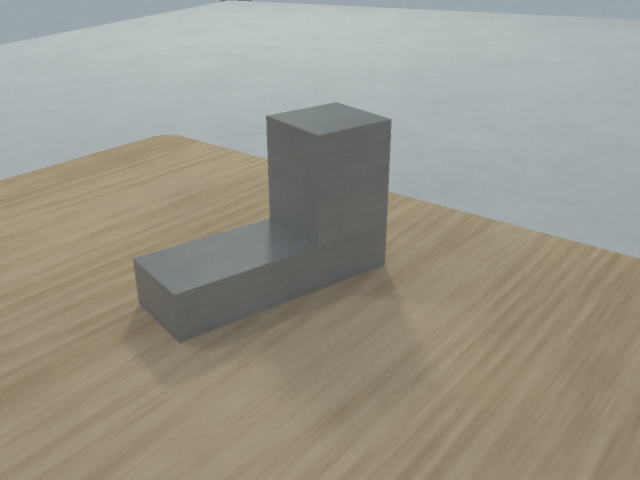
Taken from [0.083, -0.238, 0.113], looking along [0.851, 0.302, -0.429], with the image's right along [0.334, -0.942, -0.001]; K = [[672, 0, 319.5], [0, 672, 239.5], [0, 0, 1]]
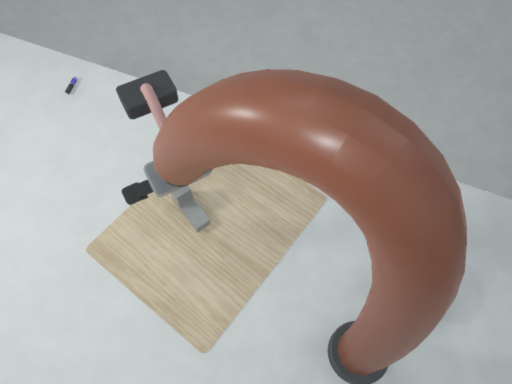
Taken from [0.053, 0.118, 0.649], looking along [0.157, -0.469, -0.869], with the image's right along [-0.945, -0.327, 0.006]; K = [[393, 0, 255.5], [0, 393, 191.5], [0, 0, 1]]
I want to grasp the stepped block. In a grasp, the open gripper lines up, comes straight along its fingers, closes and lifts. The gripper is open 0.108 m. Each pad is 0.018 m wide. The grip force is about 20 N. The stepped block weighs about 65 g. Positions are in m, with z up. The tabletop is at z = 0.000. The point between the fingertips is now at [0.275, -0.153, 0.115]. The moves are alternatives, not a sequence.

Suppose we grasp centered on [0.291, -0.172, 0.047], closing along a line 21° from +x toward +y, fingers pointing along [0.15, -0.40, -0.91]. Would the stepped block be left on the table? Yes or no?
No

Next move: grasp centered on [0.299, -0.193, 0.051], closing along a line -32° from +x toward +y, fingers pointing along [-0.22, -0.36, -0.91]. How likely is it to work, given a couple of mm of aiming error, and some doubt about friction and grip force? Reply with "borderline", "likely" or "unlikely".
borderline

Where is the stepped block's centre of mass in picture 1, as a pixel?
[295, 220]

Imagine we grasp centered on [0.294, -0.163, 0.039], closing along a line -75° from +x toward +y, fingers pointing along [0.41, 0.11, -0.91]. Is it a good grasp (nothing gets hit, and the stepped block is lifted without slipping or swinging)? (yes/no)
yes

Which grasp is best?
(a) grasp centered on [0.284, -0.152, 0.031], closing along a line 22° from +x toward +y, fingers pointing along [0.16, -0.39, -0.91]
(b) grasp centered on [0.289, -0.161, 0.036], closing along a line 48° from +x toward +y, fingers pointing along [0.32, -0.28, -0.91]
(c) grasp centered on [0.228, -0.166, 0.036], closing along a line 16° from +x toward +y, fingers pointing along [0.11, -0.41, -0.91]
(b)

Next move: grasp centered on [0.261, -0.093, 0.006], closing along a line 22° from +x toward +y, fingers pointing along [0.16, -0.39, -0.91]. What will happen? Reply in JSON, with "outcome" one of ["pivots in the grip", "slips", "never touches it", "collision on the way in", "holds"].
{"outcome": "never touches it"}

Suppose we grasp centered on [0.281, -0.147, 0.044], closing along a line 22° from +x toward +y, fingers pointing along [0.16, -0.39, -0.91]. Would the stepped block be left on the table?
Yes.

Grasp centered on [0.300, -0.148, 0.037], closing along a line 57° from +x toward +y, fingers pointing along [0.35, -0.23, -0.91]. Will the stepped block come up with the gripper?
Yes.

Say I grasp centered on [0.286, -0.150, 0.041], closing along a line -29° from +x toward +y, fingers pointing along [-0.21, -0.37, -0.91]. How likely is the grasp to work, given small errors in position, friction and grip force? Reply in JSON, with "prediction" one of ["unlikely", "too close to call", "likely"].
{"prediction": "likely"}

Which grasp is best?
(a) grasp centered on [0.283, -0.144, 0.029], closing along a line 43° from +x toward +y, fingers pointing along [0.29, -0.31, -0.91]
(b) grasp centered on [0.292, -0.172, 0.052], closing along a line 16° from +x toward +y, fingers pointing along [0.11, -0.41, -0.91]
(b)
